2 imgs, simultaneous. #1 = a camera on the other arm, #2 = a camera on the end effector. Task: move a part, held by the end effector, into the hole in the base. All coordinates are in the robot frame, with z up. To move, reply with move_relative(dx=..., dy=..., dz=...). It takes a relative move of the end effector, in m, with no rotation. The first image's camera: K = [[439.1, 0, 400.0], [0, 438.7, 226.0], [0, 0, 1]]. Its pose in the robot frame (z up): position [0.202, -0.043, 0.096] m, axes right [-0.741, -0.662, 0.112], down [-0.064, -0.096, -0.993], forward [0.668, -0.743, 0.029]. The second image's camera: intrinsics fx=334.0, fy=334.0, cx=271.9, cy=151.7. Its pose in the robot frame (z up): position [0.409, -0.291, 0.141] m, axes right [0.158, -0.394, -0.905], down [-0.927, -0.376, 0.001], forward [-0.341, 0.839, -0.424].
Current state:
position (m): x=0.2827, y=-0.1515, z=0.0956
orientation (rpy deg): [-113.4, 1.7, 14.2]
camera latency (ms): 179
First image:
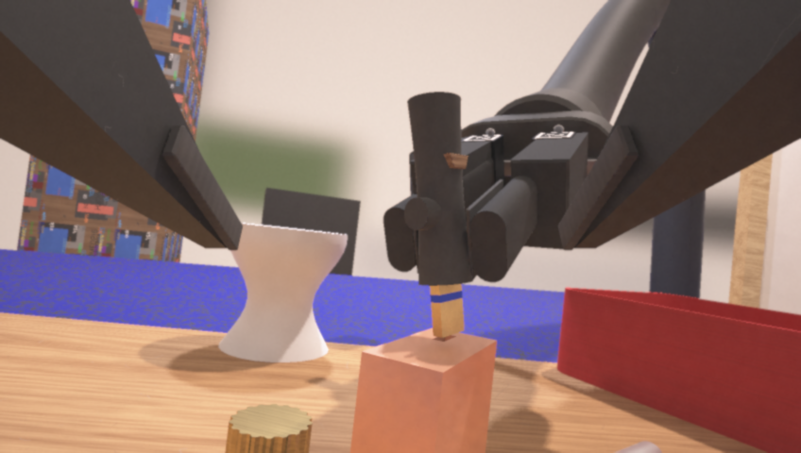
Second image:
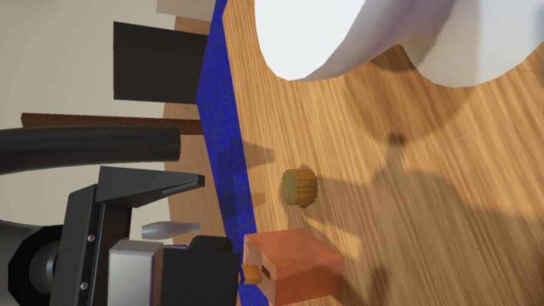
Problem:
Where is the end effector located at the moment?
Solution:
x=0.2827, y=-0.1515, z=0.0956
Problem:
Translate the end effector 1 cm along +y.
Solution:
move_relative(dx=0.0000, dy=0.0100, dz=0.0000)
